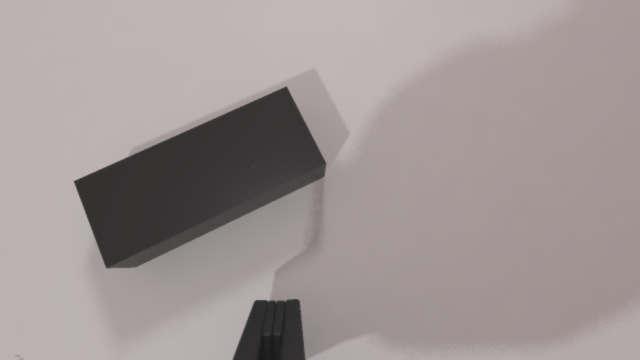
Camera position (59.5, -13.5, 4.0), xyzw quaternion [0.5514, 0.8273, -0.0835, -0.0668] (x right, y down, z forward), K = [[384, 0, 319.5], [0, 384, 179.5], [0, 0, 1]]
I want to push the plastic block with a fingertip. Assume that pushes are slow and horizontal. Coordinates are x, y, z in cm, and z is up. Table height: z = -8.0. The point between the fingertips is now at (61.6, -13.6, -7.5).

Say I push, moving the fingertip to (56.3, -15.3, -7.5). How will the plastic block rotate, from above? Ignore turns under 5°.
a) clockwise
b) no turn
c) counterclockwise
c

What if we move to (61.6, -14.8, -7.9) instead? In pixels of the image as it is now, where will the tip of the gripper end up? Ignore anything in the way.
(241, 313)

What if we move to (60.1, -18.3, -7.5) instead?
(153, 221)

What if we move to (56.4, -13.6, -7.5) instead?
(346, 167)
